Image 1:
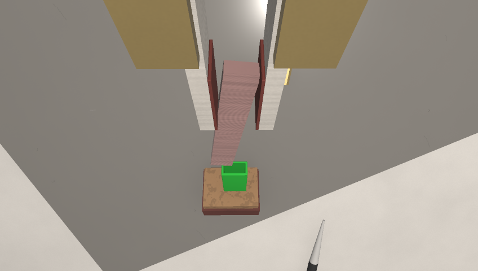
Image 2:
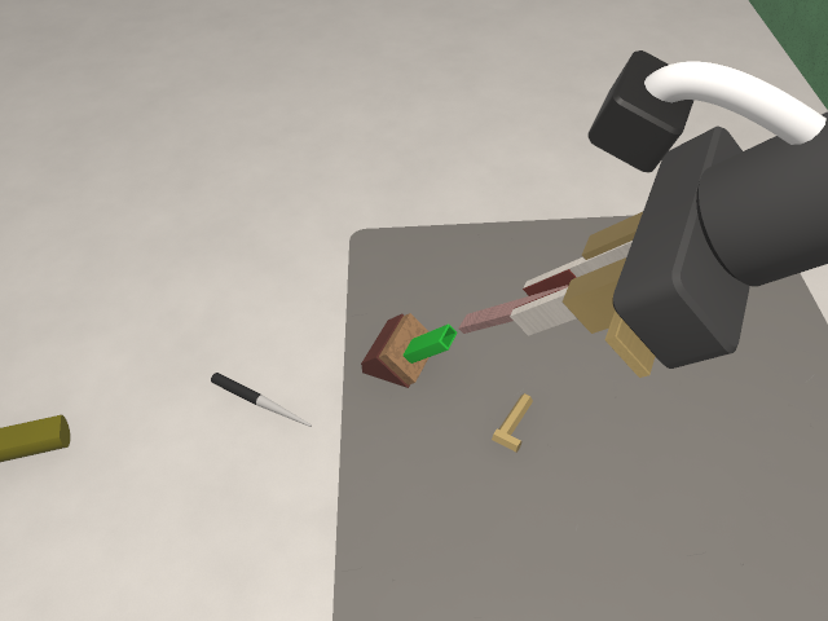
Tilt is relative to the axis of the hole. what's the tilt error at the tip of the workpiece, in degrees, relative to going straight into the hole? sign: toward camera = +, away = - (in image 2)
-6°
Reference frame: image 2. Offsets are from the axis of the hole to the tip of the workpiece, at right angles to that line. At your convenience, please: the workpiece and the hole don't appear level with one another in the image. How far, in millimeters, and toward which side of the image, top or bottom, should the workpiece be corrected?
Toward the bottom, 3.5 mm
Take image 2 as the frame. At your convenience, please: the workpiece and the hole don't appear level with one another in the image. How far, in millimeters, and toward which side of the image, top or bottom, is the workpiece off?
Toward the top, 3.5 mm
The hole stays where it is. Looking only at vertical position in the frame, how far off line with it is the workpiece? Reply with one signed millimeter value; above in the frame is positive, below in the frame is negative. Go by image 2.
+3.5 mm
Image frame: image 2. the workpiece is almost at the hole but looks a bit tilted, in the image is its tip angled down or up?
its tip is angled up.
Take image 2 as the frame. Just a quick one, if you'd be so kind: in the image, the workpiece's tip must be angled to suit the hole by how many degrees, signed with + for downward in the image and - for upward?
+4°
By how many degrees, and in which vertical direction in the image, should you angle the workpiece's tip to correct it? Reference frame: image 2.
4° down
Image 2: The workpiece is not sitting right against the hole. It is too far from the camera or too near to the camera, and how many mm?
Too far from the camera, by 6.2 mm.
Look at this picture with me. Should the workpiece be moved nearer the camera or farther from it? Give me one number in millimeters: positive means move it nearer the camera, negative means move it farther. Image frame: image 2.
+6.2 mm
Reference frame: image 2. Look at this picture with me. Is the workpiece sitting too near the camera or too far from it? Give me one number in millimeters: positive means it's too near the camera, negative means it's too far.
-6.2 mm
